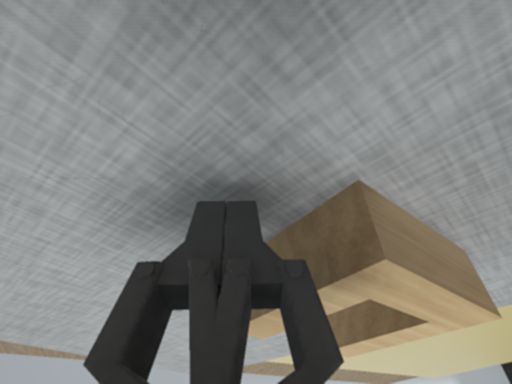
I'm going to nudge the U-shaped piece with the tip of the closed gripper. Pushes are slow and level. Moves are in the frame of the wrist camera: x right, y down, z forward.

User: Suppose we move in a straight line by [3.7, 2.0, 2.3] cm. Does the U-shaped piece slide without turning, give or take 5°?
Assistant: Yes.
